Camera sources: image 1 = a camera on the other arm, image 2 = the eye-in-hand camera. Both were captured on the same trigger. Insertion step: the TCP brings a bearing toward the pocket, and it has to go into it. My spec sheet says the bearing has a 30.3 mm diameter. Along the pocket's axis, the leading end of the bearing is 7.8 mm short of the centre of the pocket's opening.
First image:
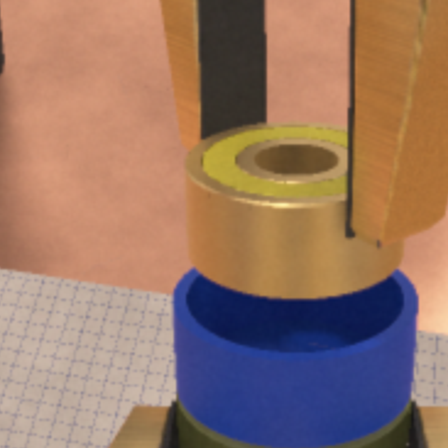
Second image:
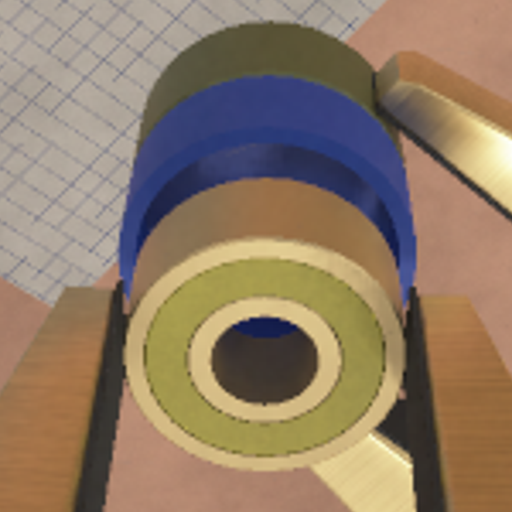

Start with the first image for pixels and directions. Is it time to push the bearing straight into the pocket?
Yes. It's lined up and straight, so guide it straight in.
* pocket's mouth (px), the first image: (295, 295)
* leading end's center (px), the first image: (295, 246)
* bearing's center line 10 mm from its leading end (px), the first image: (296, 179)
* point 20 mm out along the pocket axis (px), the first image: (296, 165)
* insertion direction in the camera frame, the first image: [0.02, 0.91, 0.41]
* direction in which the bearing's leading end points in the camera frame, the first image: [0.02, 0.91, 0.41]
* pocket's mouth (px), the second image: (267, 261)
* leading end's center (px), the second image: (265, 296)
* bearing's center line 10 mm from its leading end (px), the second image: (265, 345)
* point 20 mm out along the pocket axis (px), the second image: (265, 357)
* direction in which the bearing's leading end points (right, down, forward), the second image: [0.05, -0.38, 0.92]
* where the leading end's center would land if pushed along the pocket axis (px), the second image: (266, 261)
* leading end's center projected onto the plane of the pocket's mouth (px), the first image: (295, 295)
